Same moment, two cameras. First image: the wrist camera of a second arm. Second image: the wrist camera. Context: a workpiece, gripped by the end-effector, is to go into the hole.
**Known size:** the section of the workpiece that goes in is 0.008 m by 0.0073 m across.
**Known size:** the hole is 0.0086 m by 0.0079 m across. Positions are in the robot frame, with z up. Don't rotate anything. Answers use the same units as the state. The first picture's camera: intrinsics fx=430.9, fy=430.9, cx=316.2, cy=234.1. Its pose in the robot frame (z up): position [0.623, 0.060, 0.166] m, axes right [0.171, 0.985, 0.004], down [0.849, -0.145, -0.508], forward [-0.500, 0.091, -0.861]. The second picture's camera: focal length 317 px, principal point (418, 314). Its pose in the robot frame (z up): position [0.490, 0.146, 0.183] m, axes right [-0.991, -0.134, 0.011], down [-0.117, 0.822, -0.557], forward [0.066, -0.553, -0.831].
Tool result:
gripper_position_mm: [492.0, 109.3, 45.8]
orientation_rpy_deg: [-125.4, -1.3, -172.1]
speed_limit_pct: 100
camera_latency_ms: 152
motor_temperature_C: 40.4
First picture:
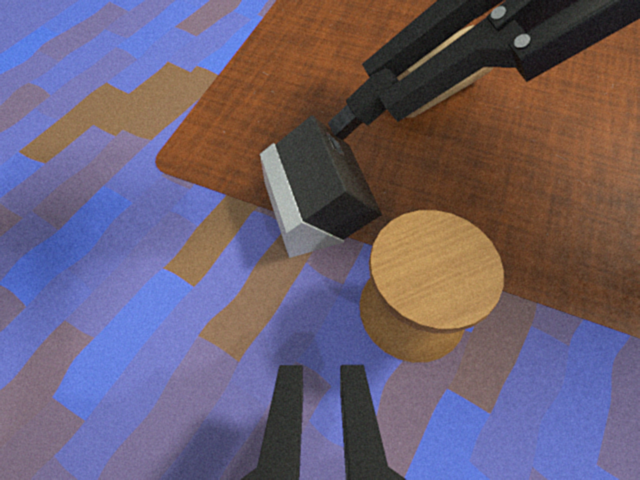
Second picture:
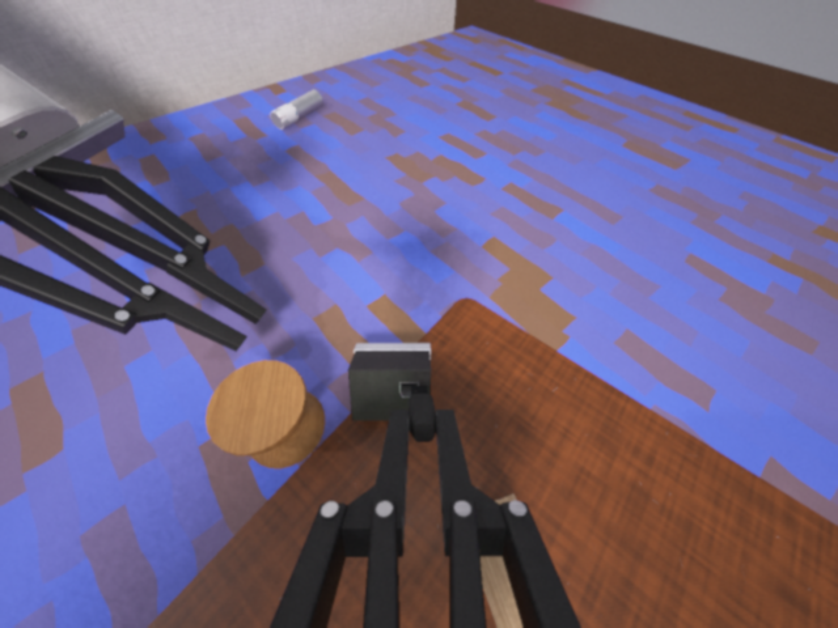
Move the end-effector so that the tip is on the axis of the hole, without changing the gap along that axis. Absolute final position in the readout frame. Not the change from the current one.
[497.0, 110.0, 45.9]
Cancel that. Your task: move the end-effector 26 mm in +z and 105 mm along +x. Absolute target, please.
[597.0, 109.3, 71.8]
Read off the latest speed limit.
100%
